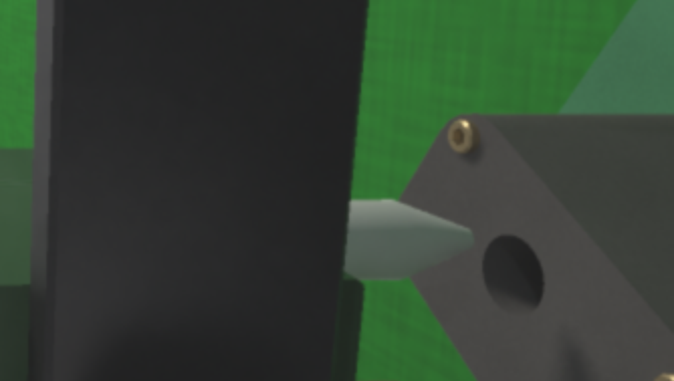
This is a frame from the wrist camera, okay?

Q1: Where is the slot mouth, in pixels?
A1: (512, 275)
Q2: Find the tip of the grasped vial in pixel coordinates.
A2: (468, 238)
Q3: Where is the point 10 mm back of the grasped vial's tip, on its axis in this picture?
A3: (400, 239)
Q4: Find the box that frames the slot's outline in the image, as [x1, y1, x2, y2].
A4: [482, 234, 544, 316]
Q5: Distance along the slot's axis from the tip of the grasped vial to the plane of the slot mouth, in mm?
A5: 11.6 mm
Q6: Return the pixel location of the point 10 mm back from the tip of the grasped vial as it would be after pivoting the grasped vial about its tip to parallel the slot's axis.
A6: (407, 239)
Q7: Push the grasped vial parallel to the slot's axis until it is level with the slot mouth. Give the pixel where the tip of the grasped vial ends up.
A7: (538, 237)
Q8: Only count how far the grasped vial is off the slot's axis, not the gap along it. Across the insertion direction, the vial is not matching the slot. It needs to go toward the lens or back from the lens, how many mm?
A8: Back from the lens, 6.5 mm.
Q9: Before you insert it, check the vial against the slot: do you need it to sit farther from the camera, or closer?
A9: Farther
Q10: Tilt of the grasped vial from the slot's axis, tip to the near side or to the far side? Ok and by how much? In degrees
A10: 10 degrees to the near side
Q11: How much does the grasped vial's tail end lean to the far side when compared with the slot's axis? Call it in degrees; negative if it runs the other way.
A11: 10
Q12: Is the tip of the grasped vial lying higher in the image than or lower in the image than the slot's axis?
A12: higher
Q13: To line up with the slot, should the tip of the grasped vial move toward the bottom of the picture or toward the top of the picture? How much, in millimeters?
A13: 5.6 mm down
